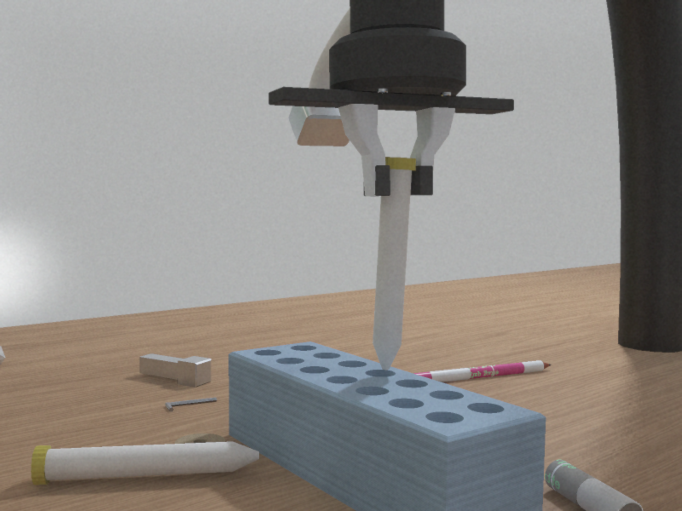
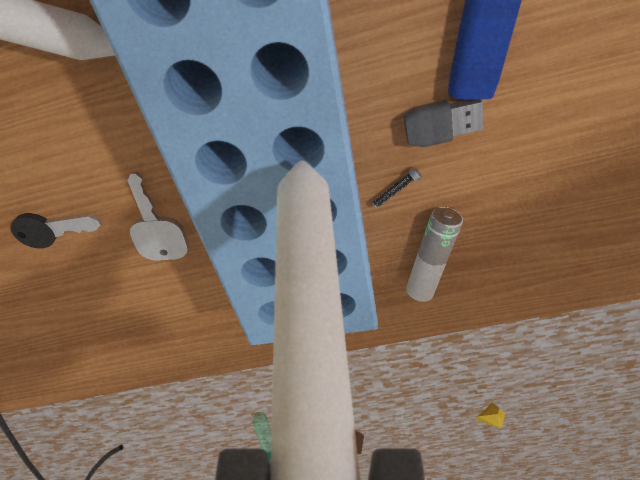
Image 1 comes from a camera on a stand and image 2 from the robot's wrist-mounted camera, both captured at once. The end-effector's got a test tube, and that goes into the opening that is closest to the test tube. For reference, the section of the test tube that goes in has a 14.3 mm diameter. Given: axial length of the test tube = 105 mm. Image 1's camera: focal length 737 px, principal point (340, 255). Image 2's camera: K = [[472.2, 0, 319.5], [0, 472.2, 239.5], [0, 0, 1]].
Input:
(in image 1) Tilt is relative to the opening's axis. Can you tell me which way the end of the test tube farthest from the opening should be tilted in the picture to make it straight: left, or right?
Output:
Left
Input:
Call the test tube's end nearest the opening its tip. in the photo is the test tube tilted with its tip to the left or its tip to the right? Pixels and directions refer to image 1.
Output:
left
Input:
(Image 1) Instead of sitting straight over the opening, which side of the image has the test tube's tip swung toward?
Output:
Left
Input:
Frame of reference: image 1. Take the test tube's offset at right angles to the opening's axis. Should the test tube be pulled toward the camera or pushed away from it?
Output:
pushed
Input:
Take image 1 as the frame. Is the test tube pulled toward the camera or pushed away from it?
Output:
pulled
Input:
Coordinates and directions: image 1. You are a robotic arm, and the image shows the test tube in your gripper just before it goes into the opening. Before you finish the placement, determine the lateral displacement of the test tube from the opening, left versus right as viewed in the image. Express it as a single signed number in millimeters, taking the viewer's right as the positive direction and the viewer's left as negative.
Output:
+2.6 mm
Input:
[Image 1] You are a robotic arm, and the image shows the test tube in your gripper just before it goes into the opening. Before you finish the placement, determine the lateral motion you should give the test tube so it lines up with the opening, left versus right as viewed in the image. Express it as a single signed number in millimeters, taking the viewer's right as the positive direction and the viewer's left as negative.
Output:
-2.6 mm
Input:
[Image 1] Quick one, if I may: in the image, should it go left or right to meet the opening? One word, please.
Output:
left
